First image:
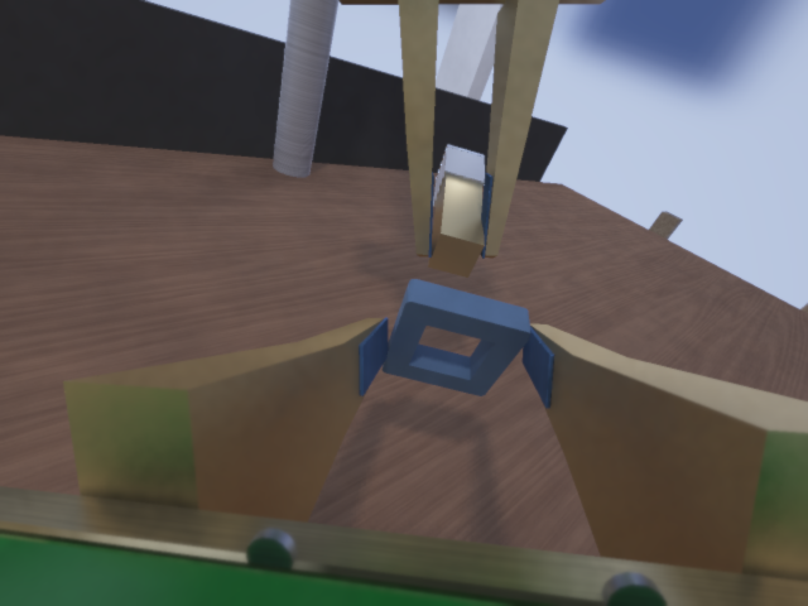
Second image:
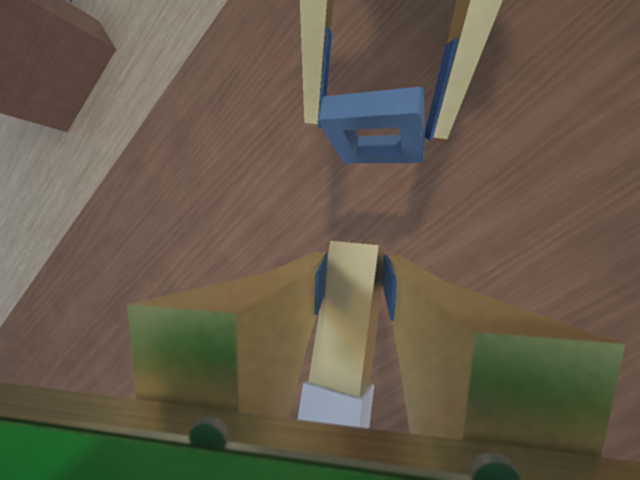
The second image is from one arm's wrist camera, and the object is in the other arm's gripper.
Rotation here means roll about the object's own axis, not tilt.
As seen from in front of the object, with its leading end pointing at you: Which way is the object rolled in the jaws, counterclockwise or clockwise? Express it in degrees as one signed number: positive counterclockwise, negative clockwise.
18

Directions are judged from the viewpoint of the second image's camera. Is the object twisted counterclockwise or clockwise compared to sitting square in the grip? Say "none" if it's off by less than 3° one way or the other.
Counterclockwise

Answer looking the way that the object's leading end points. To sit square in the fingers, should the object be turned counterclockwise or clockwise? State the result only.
Counterclockwise

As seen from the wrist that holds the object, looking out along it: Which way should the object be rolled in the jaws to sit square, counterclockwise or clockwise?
Counterclockwise
